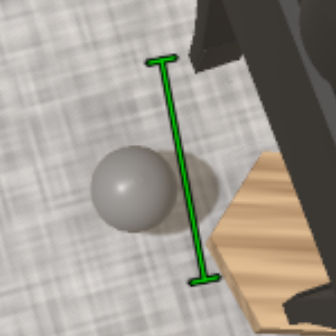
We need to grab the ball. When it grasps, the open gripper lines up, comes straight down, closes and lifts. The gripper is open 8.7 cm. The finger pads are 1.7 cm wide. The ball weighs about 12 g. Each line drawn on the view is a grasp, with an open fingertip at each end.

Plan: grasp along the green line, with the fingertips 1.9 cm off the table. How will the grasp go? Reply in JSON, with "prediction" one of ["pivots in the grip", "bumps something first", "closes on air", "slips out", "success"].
{"prediction": "slips out"}
